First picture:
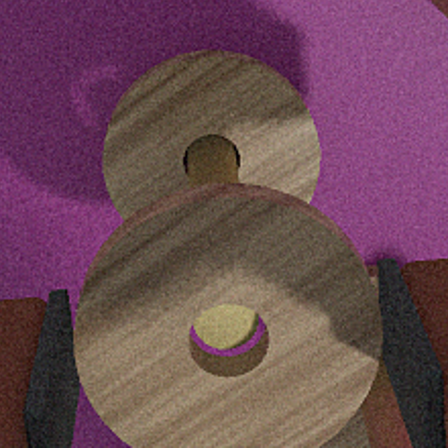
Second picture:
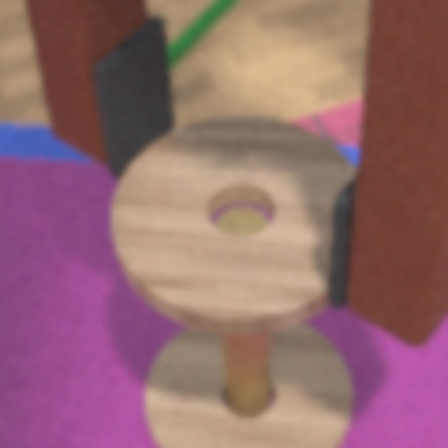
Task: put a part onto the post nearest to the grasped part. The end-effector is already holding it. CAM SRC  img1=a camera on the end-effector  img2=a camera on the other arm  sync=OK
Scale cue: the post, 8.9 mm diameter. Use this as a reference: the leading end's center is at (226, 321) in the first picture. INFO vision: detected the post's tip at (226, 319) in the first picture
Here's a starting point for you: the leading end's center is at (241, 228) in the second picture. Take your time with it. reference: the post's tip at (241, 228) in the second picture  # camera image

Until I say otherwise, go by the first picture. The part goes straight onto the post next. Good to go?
Yes. It's lined up and straight, so push it straight on.
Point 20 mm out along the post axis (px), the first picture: (234, 416)
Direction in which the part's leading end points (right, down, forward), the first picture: [-0.03, -0.21, 0.98]
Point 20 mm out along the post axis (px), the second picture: (238, 142)
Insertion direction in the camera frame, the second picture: [0.02, 0.64, 0.76]
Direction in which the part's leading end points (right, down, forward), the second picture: [0.02, 0.64, 0.76]
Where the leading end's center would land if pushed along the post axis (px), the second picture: (241, 229)
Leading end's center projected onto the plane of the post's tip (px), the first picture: (226, 320)
